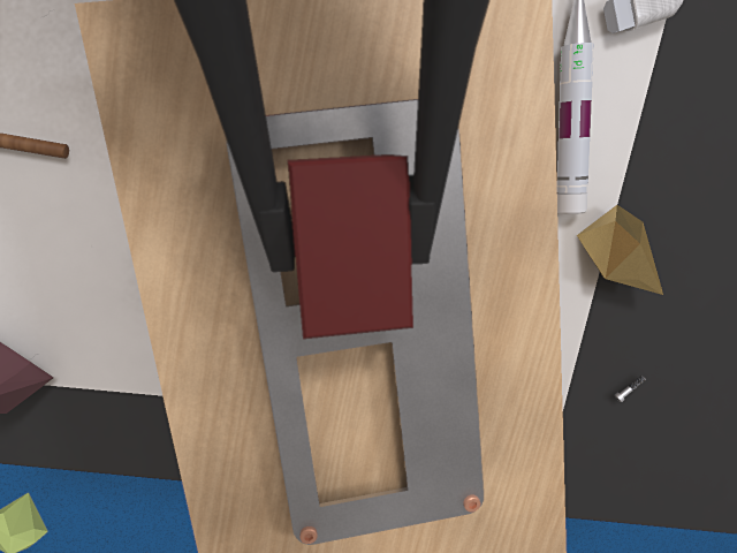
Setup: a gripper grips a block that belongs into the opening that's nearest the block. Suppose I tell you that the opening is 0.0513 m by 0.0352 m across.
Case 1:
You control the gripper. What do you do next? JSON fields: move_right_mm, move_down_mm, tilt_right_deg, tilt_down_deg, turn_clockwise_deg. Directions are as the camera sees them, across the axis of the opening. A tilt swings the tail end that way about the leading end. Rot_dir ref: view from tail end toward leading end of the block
{"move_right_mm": -4.1, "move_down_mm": -2.0, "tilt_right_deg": -1, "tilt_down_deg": -1, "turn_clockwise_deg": -3}
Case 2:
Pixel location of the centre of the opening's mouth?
[328, 224]
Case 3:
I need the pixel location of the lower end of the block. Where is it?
[343, 233]
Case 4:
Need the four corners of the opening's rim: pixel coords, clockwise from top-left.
[260, 149], [372, 136], [389, 292], [285, 307]
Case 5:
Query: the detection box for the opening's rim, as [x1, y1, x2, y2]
[260, 136, 389, 307]
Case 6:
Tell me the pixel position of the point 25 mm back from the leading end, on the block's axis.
[353, 248]
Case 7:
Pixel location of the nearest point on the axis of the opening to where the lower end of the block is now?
[329, 227]
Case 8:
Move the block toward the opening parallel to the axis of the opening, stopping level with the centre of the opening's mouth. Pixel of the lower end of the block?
[340, 229]
